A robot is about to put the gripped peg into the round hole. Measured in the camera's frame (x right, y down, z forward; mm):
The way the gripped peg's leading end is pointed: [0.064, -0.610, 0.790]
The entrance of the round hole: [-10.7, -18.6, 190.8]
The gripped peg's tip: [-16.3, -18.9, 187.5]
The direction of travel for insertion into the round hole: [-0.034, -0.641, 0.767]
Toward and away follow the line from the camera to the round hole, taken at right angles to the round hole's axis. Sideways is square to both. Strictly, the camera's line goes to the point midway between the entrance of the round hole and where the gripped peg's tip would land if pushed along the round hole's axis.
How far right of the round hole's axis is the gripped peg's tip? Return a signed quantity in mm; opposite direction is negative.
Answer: -5.9
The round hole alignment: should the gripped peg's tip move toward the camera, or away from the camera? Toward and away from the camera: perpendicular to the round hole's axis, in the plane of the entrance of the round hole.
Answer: away
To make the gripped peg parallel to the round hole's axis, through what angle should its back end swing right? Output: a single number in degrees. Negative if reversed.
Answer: 6
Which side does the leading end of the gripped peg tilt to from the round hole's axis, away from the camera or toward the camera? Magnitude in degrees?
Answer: 2° away
